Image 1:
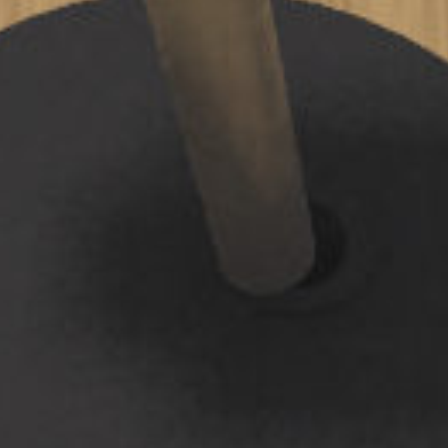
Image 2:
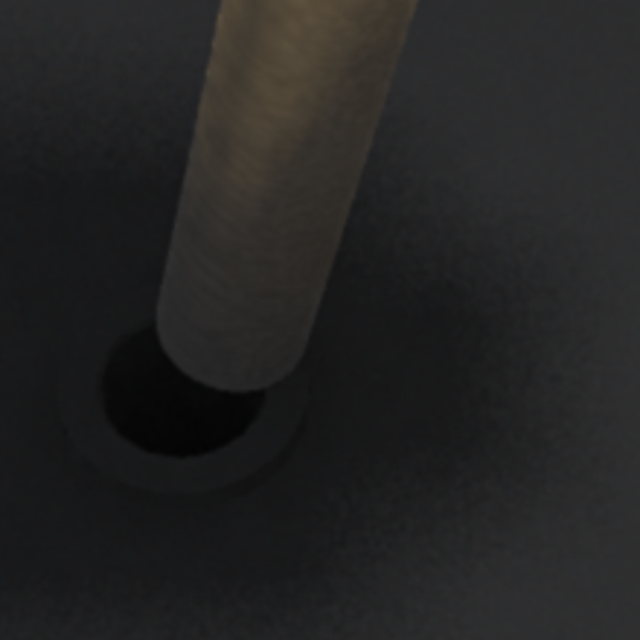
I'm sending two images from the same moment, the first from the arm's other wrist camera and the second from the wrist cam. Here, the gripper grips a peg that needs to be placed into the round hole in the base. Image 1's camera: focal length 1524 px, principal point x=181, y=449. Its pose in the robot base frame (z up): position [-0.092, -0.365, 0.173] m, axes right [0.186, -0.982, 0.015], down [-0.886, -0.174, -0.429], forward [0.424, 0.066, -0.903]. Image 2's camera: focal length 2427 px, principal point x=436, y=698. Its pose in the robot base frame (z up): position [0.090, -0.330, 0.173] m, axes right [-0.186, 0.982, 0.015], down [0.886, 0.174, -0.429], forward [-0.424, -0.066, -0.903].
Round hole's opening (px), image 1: x=296, y=242
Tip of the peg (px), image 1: x=267, y=253
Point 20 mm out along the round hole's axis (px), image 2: x=157, y=208
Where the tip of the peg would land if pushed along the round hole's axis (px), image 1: x=265, y=266

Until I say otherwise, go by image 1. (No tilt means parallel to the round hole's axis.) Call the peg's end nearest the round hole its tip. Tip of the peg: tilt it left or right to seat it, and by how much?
Left by 12°

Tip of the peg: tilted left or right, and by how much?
Right by 12°
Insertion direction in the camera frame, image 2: [-0.01, 0.43, 0.90]
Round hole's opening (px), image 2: x=182, y=384
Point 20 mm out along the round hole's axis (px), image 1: x=312, y=130
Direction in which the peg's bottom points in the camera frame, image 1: [0.18, 0.46, 0.87]

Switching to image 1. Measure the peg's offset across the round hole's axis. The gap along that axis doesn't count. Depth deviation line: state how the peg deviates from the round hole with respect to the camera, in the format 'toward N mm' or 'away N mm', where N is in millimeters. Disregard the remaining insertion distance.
toward 3.7 mm

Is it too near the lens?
Yes
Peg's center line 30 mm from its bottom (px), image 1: x=223, y=65
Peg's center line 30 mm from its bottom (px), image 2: x=303, y=56
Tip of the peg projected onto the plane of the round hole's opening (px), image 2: x=234, y=345

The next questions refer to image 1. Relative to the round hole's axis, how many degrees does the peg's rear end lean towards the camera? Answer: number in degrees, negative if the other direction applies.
-1

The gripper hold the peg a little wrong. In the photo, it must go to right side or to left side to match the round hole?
Right side

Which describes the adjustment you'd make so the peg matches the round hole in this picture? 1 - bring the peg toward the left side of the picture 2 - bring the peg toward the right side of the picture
2
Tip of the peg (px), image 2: x=232, y=324

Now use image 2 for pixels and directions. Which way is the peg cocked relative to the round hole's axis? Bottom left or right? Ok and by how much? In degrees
Left, 11 degrees
